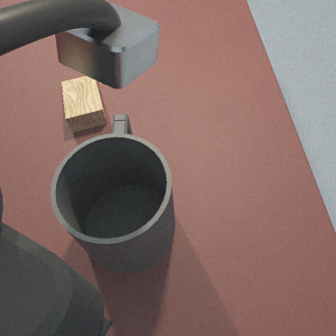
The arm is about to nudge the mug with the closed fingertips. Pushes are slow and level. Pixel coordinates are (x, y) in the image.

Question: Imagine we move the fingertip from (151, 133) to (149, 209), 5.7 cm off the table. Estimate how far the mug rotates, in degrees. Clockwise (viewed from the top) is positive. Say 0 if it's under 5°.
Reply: 32
